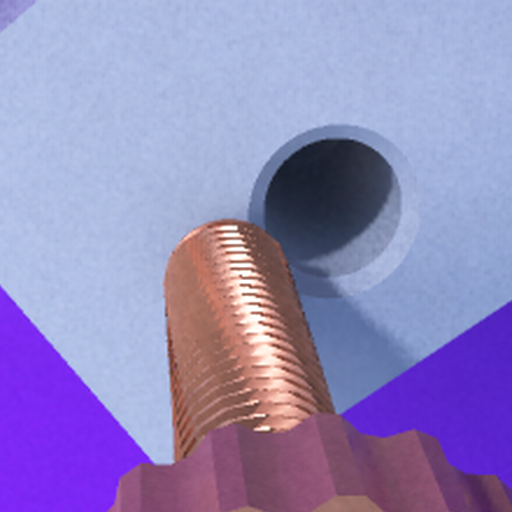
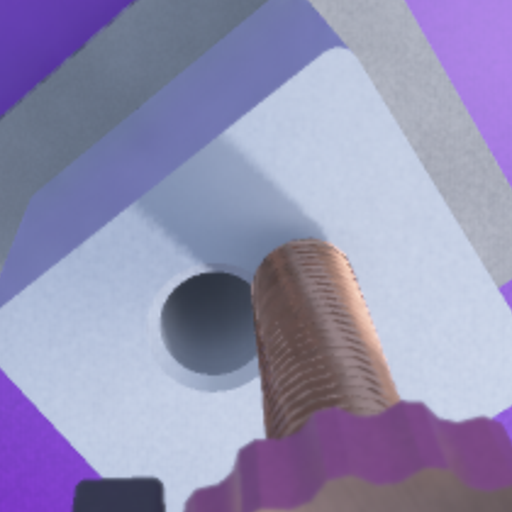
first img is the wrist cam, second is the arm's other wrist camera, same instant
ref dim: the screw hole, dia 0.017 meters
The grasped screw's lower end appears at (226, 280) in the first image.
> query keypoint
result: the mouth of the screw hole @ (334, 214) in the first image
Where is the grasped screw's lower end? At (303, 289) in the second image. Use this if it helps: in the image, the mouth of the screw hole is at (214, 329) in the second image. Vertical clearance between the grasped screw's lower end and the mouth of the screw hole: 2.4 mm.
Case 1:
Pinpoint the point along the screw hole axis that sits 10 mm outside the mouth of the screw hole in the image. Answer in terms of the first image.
(343, 240)

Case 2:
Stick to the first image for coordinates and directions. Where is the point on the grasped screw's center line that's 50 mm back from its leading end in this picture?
(261, 471)

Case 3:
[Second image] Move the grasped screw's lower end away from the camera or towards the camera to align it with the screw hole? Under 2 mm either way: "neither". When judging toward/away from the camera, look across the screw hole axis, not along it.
away

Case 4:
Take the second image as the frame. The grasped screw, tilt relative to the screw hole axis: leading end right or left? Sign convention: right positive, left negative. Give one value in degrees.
+1

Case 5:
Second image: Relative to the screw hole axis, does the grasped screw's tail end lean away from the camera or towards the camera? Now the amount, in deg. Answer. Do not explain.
towards, 1°

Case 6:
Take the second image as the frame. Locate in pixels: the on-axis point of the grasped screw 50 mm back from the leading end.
(338, 447)

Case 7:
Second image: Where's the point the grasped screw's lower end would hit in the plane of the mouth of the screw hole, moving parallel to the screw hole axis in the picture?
(301, 283)

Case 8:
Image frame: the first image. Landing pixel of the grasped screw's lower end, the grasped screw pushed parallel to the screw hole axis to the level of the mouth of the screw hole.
(226, 273)

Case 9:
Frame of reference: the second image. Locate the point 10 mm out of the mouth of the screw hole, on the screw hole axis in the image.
(216, 355)

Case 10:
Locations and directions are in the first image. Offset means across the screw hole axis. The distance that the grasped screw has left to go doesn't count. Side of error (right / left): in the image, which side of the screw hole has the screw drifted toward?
Left

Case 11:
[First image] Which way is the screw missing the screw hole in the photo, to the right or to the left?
It's missing it to the left.
